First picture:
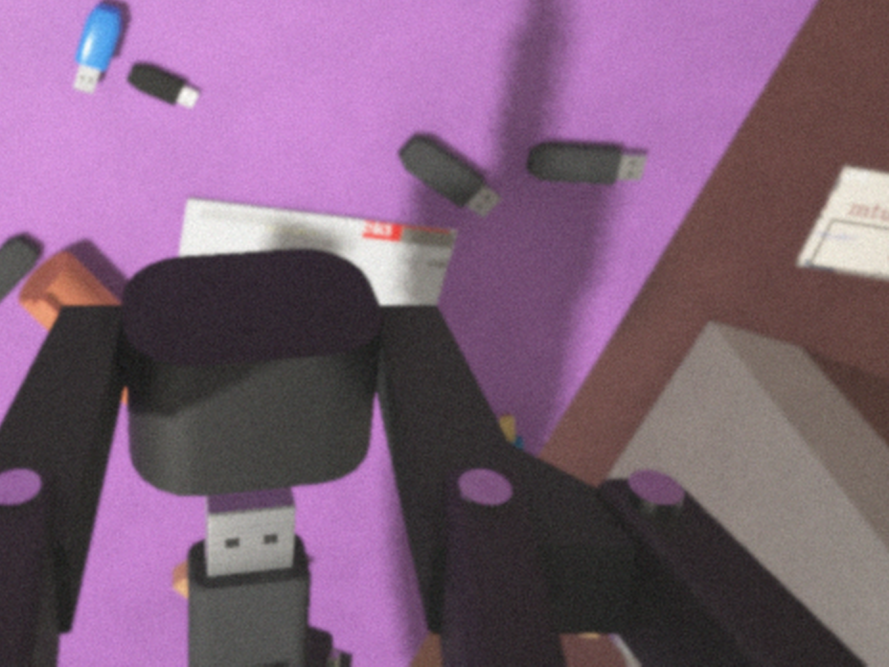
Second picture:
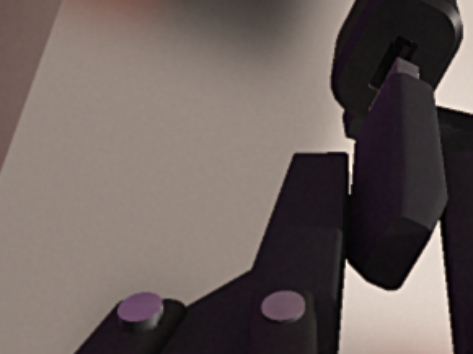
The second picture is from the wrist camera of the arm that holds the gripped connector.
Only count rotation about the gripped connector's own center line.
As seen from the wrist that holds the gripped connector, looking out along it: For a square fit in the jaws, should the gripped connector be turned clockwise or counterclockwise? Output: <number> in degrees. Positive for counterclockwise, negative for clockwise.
27.4
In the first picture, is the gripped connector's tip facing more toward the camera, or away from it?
toward
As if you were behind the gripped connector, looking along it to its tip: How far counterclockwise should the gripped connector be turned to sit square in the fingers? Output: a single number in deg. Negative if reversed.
27.4
